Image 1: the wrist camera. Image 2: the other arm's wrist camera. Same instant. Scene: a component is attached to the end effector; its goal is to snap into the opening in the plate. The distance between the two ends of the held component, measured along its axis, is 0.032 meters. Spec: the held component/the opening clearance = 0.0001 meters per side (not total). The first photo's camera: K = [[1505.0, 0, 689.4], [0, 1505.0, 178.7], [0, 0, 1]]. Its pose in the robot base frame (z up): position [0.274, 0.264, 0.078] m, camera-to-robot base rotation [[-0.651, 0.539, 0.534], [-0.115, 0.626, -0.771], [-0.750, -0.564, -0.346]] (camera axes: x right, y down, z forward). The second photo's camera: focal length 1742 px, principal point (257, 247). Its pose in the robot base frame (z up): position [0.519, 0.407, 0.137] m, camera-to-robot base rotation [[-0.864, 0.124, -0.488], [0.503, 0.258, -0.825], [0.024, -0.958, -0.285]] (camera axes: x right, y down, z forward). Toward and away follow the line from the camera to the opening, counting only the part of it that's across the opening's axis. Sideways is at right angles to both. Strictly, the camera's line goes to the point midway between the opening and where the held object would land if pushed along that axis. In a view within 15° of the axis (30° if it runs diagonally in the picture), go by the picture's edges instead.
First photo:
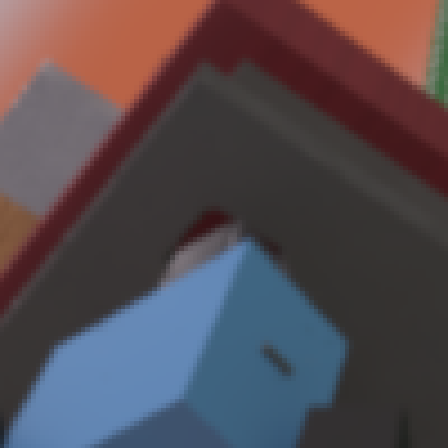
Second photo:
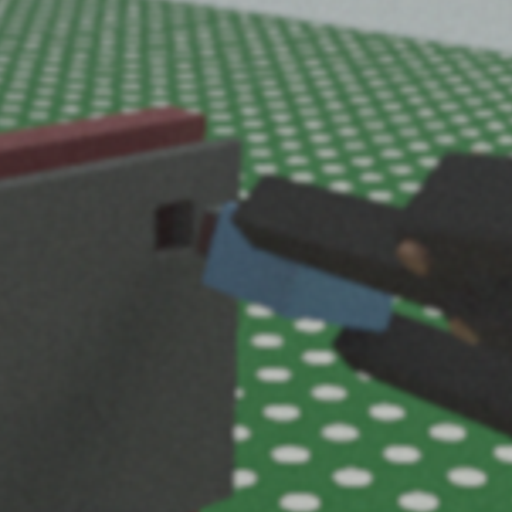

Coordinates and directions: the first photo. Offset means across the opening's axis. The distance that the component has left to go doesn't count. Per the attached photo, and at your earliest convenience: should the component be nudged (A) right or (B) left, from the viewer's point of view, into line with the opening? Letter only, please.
B
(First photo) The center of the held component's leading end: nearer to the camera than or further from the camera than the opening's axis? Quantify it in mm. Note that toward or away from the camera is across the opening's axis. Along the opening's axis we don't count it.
3.9 mm nearer
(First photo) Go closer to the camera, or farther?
Farther.
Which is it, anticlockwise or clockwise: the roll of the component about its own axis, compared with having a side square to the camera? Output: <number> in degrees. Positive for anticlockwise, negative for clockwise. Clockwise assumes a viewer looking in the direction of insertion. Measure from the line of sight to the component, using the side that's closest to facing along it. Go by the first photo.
-31
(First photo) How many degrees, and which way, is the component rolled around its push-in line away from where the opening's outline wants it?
17° clockwise.
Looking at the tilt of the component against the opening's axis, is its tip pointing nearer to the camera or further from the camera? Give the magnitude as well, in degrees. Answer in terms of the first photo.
4° nearer
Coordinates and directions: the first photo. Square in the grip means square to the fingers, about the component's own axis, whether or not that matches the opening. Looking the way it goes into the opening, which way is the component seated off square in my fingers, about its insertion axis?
Counterclockwise
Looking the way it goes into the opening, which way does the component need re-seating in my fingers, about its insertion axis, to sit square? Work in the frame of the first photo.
Clockwise
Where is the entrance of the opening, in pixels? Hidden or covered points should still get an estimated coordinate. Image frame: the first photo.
(224, 259)
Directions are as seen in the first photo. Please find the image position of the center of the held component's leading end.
(236, 267)
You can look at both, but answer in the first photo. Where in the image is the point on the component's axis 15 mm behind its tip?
(192, 368)
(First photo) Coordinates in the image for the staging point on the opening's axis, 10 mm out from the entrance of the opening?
(199, 316)
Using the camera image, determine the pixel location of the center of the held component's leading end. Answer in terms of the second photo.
(217, 233)
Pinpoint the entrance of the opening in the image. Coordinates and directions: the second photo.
(174, 228)
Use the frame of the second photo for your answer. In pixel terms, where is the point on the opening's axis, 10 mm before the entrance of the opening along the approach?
(215, 241)
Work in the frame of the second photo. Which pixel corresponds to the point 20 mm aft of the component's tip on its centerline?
(296, 263)
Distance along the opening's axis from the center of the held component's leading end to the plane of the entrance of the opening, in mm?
6.1 mm
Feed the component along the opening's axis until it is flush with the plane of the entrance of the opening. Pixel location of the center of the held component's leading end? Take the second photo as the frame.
(193, 225)
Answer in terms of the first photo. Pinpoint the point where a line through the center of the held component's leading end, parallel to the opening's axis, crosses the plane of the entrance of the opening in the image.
(250, 233)
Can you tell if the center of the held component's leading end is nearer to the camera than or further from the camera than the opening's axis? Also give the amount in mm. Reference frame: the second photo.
3.9 mm further
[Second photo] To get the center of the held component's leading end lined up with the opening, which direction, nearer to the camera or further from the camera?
Nearer
